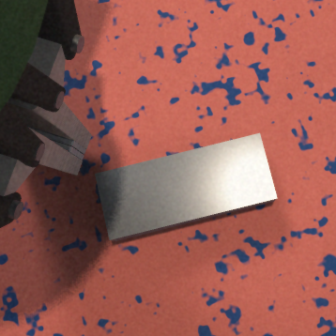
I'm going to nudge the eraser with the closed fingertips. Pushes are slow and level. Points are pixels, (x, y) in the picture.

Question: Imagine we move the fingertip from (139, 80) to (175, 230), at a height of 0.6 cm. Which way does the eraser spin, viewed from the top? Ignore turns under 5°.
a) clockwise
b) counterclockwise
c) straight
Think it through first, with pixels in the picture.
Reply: In the picture, it goes mostly down.
The center of mass is at (186, 188).
The push's line passes left of the center of mass.
Pushing down, left of the center of mass, turns it counterclockwise.
Answer: b
